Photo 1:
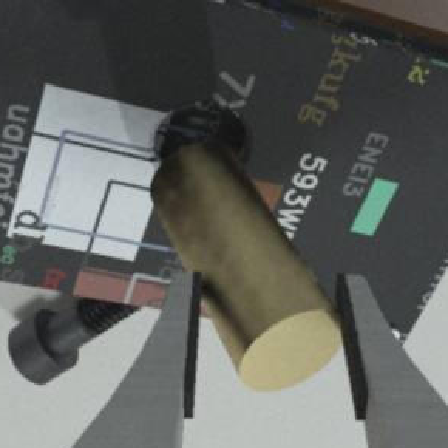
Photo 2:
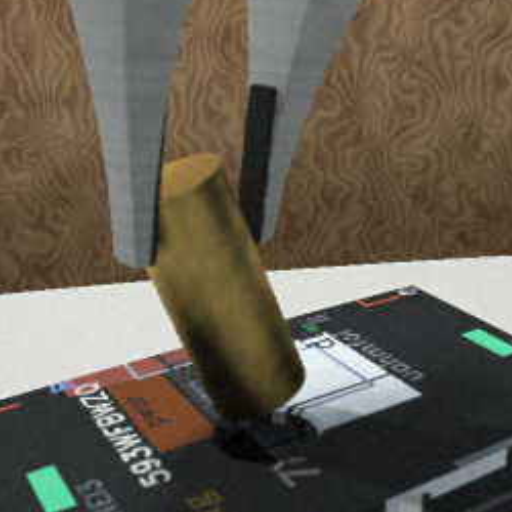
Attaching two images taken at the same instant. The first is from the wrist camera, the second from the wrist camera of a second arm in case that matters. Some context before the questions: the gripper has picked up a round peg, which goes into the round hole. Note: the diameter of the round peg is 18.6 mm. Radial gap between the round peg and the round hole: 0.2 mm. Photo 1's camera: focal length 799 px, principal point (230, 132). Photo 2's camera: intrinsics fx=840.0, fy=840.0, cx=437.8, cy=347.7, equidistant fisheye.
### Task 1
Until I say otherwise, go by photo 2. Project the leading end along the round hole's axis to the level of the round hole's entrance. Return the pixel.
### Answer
(262, 422)
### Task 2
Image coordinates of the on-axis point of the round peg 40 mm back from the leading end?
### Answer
(175, 198)
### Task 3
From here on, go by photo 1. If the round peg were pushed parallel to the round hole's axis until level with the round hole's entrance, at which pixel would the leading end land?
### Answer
(191, 160)
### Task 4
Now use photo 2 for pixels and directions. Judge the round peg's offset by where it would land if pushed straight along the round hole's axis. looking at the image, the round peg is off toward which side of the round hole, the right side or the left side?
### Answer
the left side
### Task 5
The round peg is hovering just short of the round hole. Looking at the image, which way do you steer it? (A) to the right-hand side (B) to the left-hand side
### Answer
A
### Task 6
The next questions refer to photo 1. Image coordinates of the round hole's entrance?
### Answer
(200, 146)
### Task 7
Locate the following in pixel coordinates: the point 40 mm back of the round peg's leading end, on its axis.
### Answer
(284, 335)
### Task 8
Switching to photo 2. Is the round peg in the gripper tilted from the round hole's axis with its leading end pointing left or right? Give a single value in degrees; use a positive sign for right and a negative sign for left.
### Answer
17
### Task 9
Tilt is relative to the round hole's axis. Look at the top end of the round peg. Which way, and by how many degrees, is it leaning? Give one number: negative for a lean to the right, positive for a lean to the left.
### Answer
+17°
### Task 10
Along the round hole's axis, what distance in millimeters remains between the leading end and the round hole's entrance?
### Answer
7.7 mm
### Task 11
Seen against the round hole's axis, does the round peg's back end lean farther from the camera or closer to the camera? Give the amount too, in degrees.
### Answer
closer, 6°
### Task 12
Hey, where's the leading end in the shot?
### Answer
(259, 387)
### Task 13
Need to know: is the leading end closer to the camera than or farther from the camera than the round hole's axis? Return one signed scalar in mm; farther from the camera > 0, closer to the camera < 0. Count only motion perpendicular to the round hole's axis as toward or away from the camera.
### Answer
3.6
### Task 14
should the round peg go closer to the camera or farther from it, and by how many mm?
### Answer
closer to the camera, 3.6 mm
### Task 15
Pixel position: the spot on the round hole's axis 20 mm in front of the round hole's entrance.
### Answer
(260, 334)
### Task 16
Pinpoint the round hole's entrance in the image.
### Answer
(267, 432)
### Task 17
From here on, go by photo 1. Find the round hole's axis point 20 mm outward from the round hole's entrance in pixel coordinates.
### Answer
(210, 202)
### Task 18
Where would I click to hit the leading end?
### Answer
(194, 180)
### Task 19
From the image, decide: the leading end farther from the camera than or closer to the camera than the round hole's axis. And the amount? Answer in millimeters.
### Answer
farther, 3.0 mm
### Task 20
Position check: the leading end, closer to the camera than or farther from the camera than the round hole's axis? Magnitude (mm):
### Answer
farther, 3.0 mm
